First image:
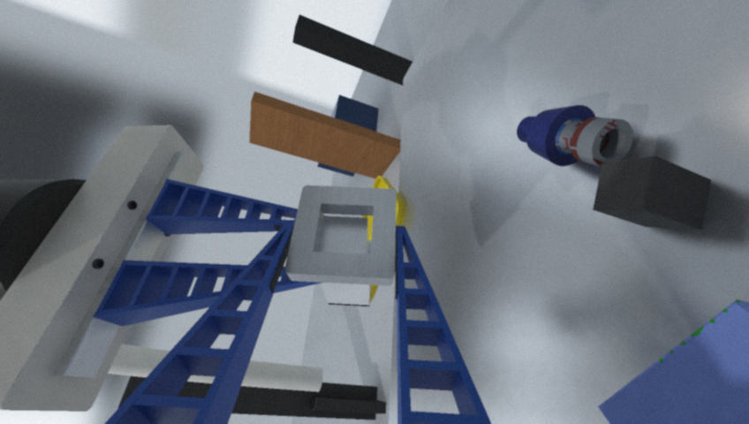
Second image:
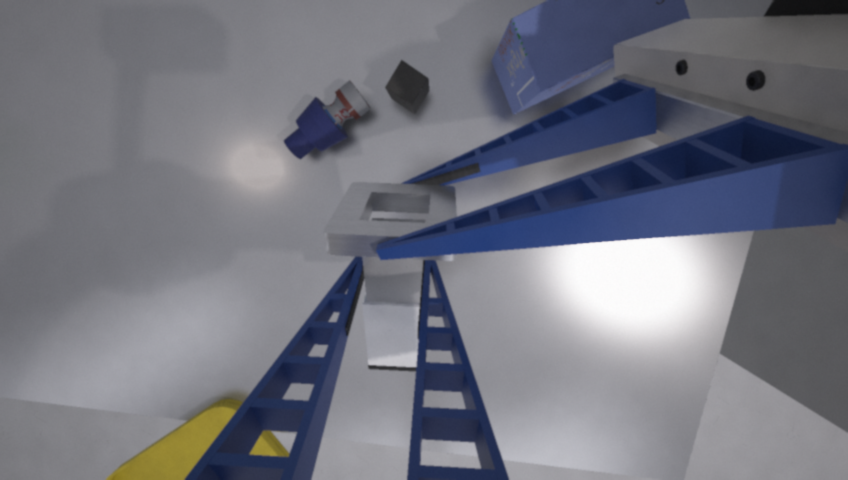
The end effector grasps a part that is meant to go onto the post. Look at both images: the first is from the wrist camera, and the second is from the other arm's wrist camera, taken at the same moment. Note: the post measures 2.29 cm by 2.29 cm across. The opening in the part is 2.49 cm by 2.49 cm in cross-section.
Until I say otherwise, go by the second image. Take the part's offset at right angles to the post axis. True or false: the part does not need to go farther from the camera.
True

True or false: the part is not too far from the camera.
False

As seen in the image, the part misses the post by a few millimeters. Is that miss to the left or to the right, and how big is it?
To the right, 1.0 mm

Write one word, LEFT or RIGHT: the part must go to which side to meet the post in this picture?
LEFT
